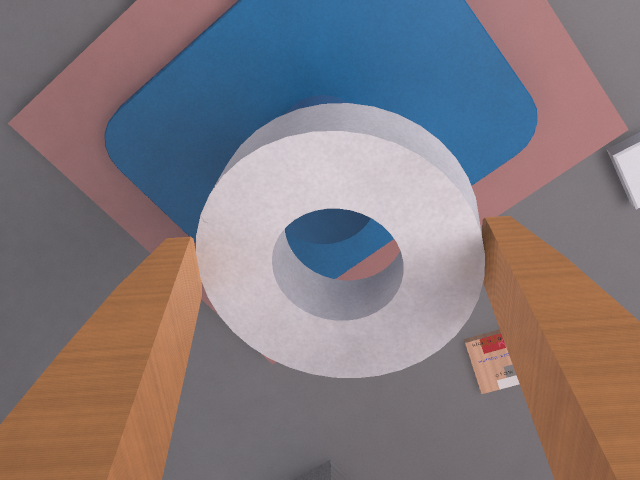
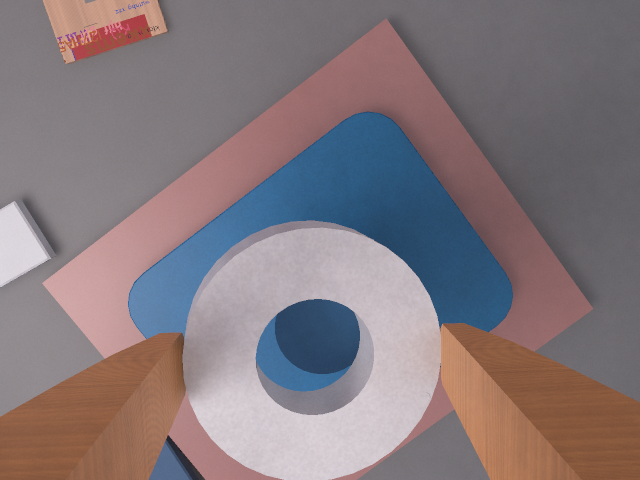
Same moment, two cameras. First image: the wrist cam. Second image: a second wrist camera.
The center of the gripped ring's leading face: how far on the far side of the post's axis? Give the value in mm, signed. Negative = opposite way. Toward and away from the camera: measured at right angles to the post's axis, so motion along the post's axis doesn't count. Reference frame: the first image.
1

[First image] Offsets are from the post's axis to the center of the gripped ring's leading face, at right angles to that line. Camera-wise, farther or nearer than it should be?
Farther

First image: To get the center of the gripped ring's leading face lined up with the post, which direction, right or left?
Left

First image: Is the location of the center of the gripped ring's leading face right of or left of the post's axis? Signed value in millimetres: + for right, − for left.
4

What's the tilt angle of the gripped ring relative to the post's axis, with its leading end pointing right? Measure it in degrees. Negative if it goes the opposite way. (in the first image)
7

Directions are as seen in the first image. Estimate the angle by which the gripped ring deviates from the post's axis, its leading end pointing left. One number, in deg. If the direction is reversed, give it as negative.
-7

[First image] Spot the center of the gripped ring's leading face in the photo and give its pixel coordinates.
(344, 229)

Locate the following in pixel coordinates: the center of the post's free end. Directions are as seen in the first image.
(323, 197)

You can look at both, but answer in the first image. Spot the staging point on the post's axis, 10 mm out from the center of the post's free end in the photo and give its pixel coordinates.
(324, 219)

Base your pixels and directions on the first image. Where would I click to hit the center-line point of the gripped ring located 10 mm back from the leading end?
(339, 254)

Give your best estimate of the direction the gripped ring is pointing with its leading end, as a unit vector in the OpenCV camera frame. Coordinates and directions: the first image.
[0.12, -0.50, 0.86]

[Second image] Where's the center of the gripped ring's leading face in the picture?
(306, 338)

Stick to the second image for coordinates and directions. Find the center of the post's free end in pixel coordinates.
(322, 327)

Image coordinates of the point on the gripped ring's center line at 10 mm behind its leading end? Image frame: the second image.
(312, 351)

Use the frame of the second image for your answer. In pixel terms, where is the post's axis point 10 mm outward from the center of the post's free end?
(324, 339)

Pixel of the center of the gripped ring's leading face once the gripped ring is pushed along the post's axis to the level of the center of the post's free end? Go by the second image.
(306, 324)

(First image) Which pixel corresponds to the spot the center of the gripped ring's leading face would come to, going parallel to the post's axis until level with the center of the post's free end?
(342, 201)

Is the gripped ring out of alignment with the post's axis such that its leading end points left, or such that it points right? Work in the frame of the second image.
Left
